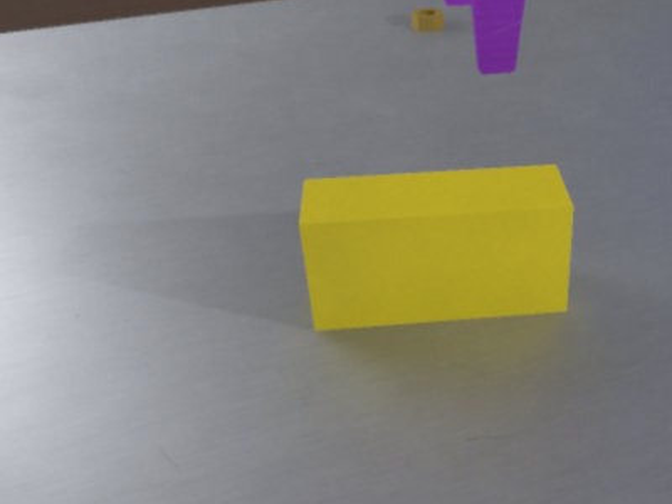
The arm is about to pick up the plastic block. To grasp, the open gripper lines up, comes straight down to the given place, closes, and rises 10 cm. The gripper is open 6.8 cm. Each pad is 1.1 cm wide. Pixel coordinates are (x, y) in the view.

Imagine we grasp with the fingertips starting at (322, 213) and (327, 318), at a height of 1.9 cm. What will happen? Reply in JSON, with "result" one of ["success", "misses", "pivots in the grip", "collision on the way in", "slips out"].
{"result": "success"}
